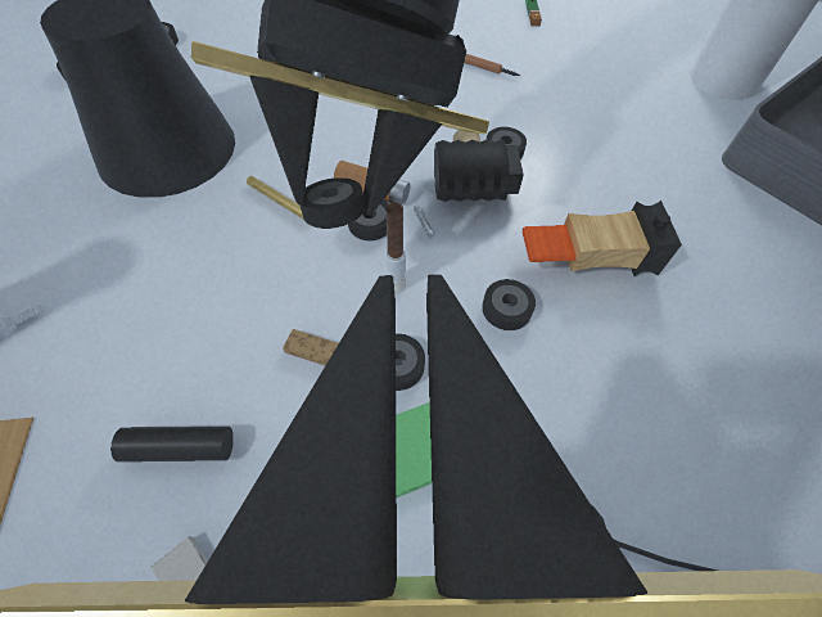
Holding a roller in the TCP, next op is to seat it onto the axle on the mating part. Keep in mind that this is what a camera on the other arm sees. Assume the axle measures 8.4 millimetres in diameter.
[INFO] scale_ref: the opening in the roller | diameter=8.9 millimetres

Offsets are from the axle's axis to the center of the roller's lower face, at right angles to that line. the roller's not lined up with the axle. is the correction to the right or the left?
to the right

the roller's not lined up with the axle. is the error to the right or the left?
to the left

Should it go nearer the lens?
No

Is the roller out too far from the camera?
No

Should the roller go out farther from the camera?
Yes

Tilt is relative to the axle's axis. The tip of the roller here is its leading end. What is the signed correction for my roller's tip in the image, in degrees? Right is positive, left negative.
-4°

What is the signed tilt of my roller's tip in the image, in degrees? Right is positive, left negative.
4°

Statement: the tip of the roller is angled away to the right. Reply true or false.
true

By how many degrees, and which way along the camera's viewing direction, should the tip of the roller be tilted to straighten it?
17° away from the camera

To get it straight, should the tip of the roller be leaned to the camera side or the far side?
Lean it 17° to the far side.
